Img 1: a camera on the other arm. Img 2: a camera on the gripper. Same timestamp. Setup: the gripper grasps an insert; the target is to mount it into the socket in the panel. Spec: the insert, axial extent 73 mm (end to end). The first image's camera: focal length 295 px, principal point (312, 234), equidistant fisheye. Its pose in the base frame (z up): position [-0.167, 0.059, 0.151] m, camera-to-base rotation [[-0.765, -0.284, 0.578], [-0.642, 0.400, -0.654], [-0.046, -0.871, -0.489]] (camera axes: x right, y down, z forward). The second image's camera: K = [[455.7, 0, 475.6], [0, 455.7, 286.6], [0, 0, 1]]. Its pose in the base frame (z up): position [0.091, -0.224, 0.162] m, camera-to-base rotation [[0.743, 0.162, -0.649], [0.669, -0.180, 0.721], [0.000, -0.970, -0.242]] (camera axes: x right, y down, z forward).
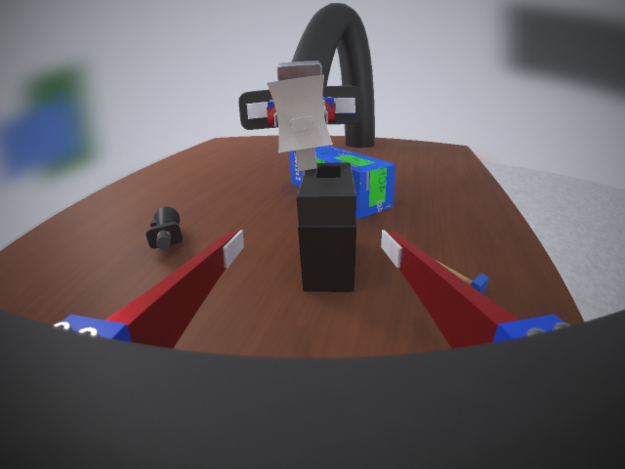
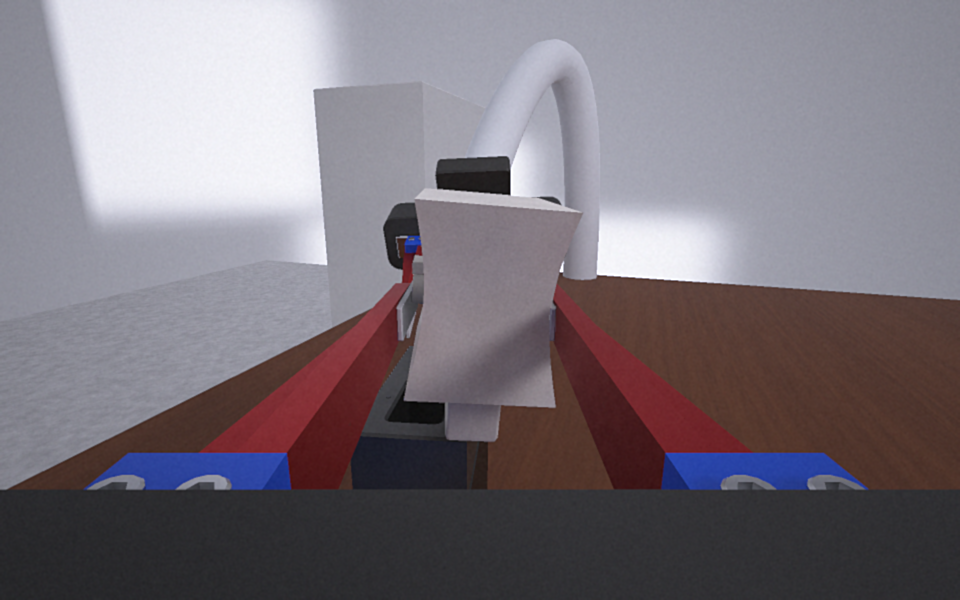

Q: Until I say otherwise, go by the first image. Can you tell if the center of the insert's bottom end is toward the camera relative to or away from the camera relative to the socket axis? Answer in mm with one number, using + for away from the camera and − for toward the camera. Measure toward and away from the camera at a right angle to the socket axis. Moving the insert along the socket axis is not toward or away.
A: 14.5
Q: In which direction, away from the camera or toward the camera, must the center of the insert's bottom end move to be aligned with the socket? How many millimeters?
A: toward, 14.5 mm
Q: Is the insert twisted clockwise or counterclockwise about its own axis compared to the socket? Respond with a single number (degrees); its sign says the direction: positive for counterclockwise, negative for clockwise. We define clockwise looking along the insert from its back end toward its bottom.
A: 10
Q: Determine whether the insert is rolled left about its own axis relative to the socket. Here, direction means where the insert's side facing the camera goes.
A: no
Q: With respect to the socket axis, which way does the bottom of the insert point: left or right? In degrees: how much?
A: right, 5°
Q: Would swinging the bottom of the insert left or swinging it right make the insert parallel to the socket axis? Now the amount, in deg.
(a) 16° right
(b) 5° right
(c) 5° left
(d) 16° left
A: c
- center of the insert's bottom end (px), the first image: (306, 165)
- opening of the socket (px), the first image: (328, 170)
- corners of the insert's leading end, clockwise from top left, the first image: (296, 162), (313, 160), (317, 168), (298, 171)
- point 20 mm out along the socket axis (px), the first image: (327, 146)
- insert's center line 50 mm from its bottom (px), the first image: (298, 107)
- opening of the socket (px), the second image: (423, 398)
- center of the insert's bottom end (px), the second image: (469, 416)
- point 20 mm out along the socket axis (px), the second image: (421, 348)
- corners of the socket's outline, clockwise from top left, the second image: (409, 378), (454, 381), (439, 423), (385, 420)
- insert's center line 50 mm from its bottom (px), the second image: (482, 273)
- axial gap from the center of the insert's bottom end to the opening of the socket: 1.4 mm
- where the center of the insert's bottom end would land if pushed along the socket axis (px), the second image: (469, 420)
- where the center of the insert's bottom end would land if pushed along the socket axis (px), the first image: (306, 166)
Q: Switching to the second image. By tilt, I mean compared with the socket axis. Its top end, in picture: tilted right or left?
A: right
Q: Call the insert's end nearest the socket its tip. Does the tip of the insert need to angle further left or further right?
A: Further right
